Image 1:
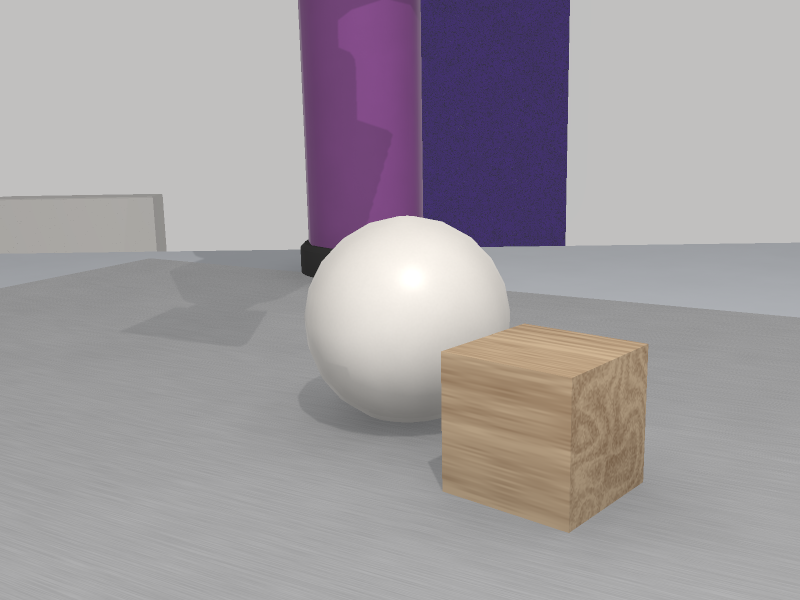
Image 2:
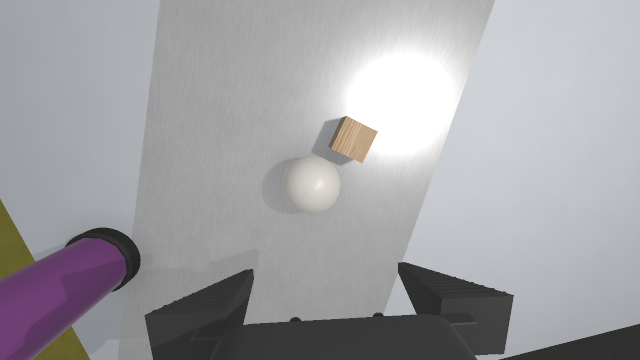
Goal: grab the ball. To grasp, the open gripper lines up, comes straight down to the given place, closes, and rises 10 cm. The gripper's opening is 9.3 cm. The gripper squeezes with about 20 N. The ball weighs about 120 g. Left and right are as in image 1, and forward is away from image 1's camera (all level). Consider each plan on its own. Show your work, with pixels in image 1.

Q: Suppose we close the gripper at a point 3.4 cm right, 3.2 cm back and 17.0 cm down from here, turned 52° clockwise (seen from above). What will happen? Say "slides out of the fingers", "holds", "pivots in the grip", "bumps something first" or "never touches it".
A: Open fingertips: (307, 412) and (569, 371)
Their height above the table: 2.0 cm
Way in: clear.
The fingers overlap it by 3.3 cm from their tips.
They meet a corner or a slope.
That's too steep for friction to hold.
Answer: slides out of the fingers

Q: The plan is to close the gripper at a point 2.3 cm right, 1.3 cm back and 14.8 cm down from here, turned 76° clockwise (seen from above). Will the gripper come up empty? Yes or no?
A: Open fingertips: (272, 313) and (549, 310)
Their height above the table: 4.1 cm
Way in: clear.
The fingers overlap it by 2.9 cm from their tips.
Width at the pads: 6.6 cm
Once gripped, the pads press on it about 20° from head-on.
Weight: about 120 g
Center of mass: (407, 319), 1.4 cm horizontally from the middle of where it's gripped
The pads can hold that.
Answer: No

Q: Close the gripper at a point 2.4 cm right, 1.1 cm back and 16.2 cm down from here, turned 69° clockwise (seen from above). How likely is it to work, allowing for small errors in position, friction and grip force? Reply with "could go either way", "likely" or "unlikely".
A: Open fingertips: (276, 358) and (547, 345)
Their height above the table: 2.7 cm
Way in: clear.
The fingers overlap it by 4.3 cm from their tips.
Width at the pads: 6.9 cm
Once gripped, the pads press on it about 10° from head-on.
Weight: about 120 g
Center of mass: (407, 319), 1.3 cm horizontally from the middle of where it's gripped
The pads can hold that.
Answer: likely

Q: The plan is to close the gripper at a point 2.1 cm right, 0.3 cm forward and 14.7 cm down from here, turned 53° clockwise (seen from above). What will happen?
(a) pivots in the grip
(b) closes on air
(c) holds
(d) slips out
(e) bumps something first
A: Open fingertips: (275, 312) and (519, 287)
Their height above the table: 4.2 cm
Way in: clear.
The fingers overlap it by 3.0 cm from their tips.
Width at the pads: 6.9 cm
Once gripped, the pads press on it about 10° from head-on.
Weight: about 120 g
Center of mass: (407, 319), 0.3 cm horizontally from the middle of where it's gripped
The pads can hold that.
Answer: c
